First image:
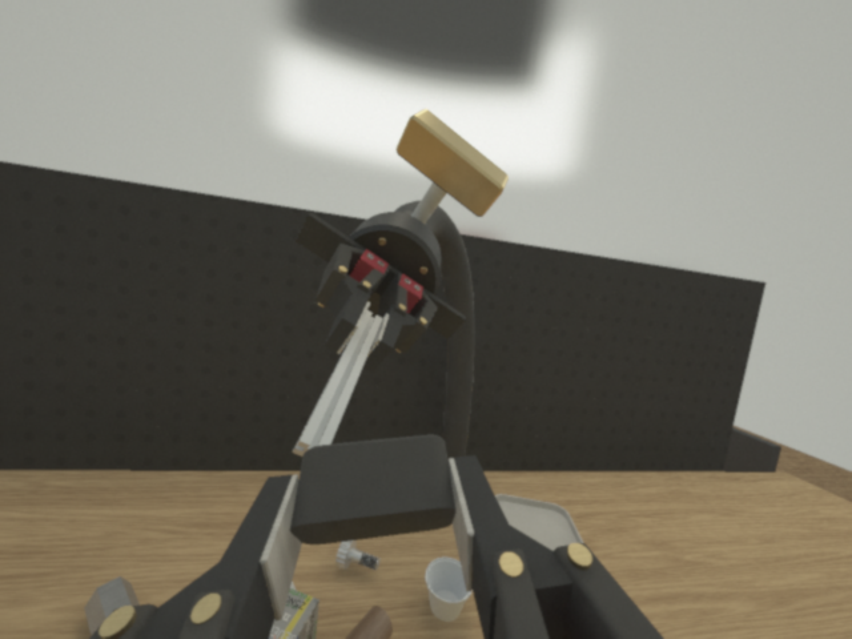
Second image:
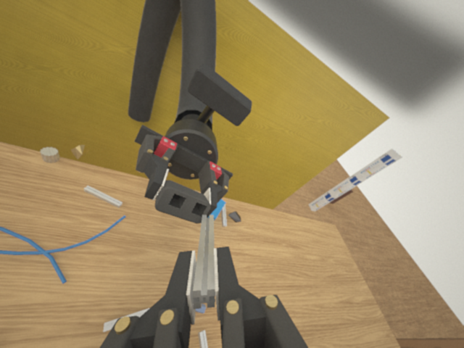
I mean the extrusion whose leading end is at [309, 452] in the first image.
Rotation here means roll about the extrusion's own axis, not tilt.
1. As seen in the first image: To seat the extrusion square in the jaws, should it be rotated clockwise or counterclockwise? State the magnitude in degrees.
Clockwise, 5°
